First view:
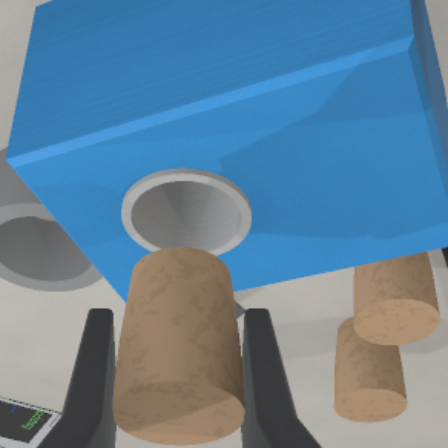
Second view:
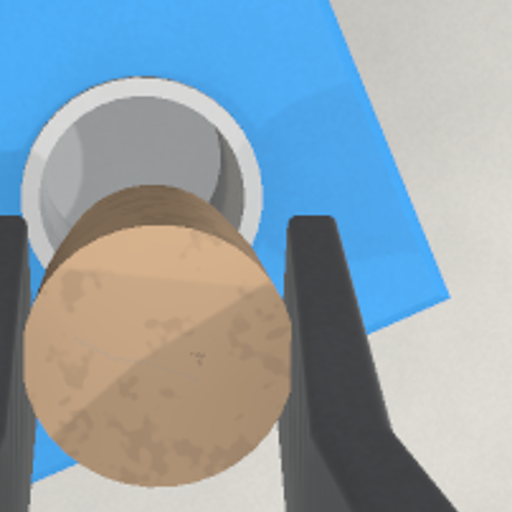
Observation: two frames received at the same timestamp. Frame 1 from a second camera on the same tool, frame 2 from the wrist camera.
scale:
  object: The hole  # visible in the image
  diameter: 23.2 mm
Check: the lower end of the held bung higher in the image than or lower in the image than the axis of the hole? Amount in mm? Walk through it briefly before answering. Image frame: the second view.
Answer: Leading end at (152, 276), hole at (142, 199)
Gap along the axis ≈ 18.8 mm
Pushed straight in, it lands at (143, 241)
Its miss has a component of 41.9 px toward the bottom of the picture
Scale that way ≈ 8.74 px/mm
Offset = 41.9 / 8.74 = 4.8 mm
So: lower, 4.8 mm
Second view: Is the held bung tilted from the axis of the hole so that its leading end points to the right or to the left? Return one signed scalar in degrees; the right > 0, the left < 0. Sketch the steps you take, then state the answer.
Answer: Leading end at (152, 276)
20 mm back along its center line: (156, 328)
If it were straight, that would be at (163, 323)
The difference has a component of 7.2 px to the left
At about 10.88 px/mm, that's 7.2 / 10.88 = 0.7 mm
Its rear end leans asin(0.7 / 20) = 2° that way, so its leading end points to the right
So: 2
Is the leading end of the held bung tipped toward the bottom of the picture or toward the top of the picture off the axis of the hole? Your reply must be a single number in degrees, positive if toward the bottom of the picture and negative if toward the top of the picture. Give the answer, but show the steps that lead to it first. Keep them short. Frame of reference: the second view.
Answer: Leading end at (152, 276)
20 mm back along its center line: (156, 328)
If it were straight, that would be at (163, 323)
The difference has a component of 4.8 px toward the bottom of the picture
At about 10.58 px/mm, that's 4.8 / 10.58 = 0.5 mm
Its rear end leans asin(0.5 / 20) = 1° that way, so its leading end points toward the top of the picture
So: -1
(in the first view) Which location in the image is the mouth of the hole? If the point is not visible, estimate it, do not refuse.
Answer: (186, 219)
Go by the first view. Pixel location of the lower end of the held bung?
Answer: (181, 279)
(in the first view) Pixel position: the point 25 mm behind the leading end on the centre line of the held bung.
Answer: (178, 390)
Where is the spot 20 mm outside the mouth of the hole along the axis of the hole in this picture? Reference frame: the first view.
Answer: (181, 298)
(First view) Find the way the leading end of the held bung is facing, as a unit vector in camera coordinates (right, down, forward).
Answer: [0.02, -0.86, 0.51]
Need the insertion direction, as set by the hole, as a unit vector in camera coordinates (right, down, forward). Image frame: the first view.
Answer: [0.05, -0.87, 0.49]
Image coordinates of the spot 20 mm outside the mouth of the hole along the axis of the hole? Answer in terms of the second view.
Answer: (151, 233)
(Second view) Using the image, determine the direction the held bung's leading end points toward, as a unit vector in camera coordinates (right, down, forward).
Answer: [-0.02, -0.29, 0.96]
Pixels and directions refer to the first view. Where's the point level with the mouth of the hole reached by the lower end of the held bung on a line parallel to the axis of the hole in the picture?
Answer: (185, 203)
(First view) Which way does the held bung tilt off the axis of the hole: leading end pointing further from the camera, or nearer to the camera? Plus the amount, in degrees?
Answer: further, 1°
